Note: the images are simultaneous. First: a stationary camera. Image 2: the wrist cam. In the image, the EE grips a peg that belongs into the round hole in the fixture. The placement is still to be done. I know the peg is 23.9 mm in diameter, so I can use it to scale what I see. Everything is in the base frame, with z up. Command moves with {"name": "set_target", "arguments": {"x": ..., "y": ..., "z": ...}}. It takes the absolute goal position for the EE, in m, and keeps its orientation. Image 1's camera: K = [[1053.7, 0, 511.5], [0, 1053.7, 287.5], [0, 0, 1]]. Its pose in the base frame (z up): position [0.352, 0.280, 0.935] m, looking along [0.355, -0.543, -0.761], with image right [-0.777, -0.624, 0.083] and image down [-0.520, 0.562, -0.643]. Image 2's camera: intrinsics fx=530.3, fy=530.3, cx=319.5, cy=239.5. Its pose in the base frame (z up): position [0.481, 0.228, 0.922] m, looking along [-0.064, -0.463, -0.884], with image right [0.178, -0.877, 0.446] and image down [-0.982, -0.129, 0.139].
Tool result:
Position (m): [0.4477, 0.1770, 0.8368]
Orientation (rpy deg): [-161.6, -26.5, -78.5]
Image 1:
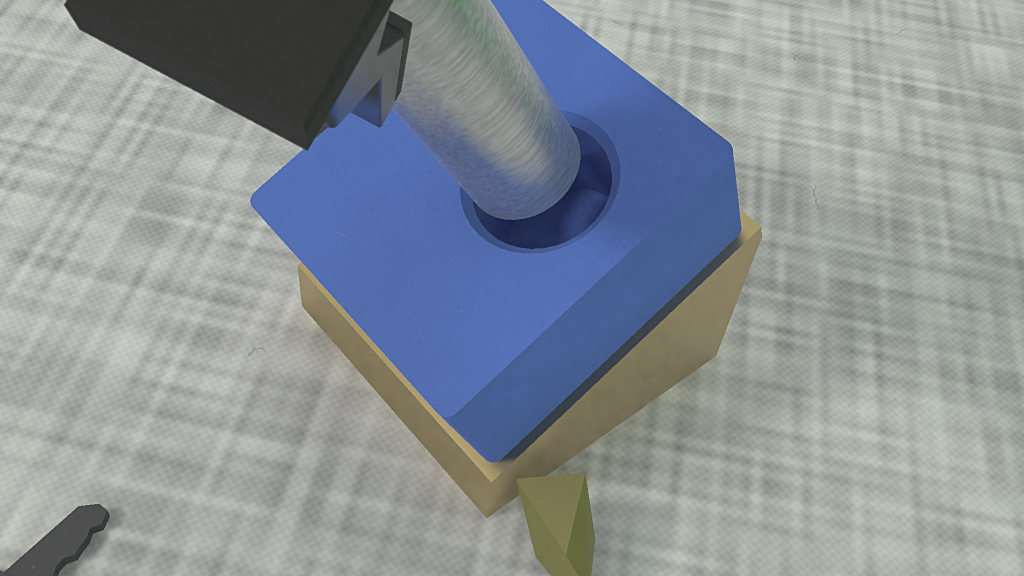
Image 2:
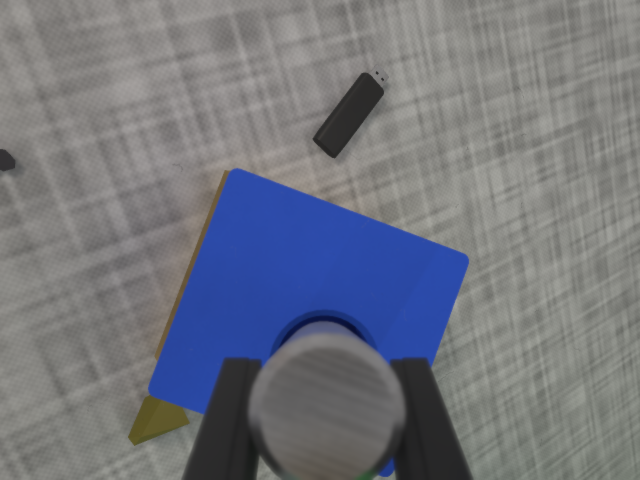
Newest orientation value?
[-161.6, -26.5, -78.5]
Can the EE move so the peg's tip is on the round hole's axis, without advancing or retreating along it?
{"name": "set_target", "arguments": {"x": 0.4462, "y": 0.1763, "z": 0.8372}}
